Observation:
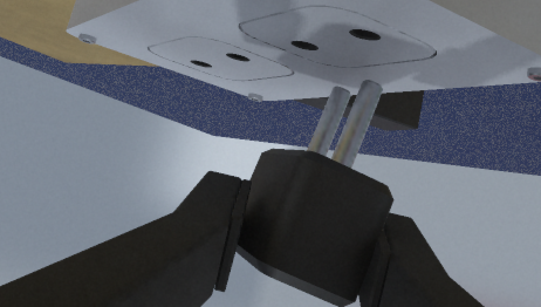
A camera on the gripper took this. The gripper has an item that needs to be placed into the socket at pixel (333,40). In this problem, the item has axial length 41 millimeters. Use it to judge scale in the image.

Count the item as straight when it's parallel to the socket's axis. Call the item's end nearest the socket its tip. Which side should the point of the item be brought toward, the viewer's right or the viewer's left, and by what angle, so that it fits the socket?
The viewer's left, 11°
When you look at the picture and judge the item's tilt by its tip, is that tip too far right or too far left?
The tip is too far right.
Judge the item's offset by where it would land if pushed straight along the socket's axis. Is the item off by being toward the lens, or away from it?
Away from the lens, 19 mm.
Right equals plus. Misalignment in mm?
7 mm
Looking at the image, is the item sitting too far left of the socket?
No
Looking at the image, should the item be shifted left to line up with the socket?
Yes
